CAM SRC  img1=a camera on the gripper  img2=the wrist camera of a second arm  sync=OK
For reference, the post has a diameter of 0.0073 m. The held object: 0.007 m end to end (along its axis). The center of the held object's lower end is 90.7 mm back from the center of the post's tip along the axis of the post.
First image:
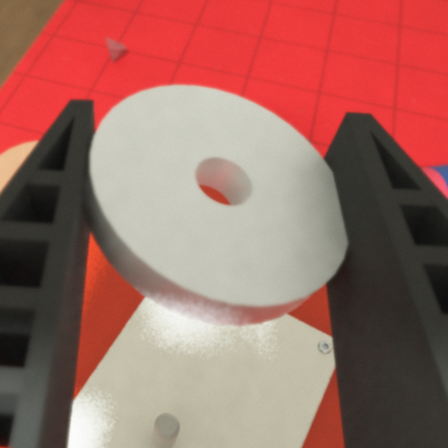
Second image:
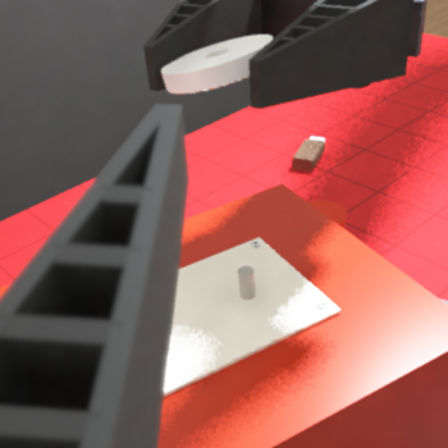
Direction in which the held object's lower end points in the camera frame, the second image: [0.27, 0.84, 0.46]
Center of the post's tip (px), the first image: (167, 425)
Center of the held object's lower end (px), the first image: (206, 207)
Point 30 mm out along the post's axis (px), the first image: (177, 389)
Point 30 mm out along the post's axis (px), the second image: (241, 211)
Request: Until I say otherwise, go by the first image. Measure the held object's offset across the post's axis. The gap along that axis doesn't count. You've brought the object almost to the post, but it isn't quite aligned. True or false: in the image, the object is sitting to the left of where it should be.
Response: True
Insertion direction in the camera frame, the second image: [0.08, 0.80, 0.60]
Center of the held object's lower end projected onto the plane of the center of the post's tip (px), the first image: (162, 398)
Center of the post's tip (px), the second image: (245, 269)
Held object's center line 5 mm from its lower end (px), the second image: (217, 58)
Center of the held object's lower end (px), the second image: (221, 73)
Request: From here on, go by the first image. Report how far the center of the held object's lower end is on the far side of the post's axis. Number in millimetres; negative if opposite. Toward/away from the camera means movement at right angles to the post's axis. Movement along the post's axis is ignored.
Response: +6.9
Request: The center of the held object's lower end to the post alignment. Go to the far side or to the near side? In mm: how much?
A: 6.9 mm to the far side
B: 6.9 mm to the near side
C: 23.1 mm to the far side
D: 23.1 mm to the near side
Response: B
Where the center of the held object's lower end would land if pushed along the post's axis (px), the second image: (239, 280)
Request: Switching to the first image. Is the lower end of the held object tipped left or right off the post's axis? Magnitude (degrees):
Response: Left, 14°
